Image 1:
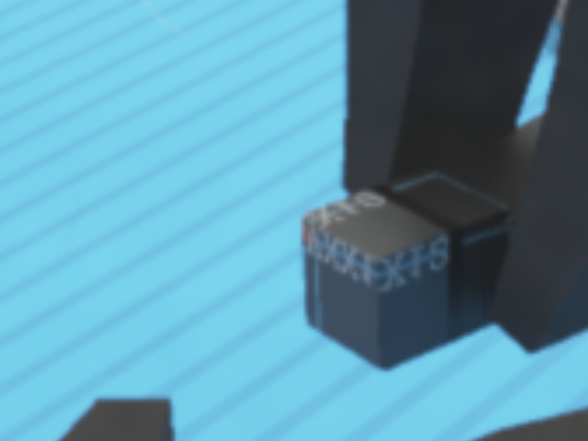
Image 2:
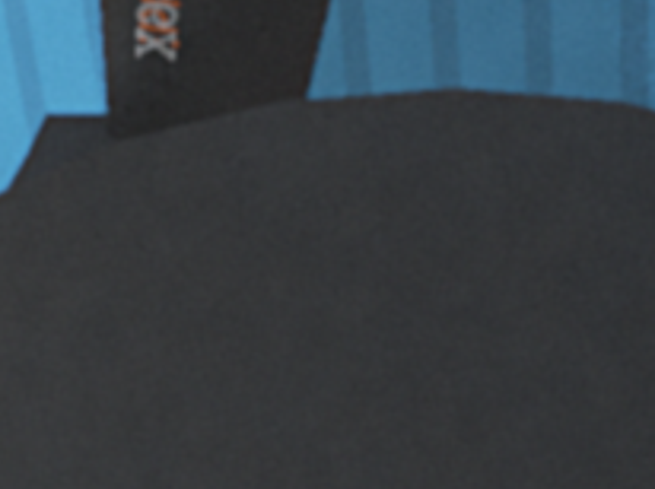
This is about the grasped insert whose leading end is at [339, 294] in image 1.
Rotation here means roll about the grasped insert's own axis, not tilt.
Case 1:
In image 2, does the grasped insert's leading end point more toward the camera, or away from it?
away
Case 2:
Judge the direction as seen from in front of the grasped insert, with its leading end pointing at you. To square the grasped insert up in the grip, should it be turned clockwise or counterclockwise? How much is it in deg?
clockwise, 16.1 degrees
